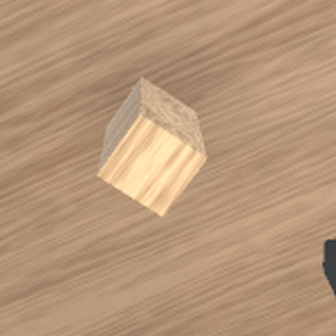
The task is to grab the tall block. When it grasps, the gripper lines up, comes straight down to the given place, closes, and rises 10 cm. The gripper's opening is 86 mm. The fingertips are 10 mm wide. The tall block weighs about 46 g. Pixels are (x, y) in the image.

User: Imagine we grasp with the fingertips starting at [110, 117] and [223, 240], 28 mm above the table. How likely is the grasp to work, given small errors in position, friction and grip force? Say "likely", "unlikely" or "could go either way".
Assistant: could go either way
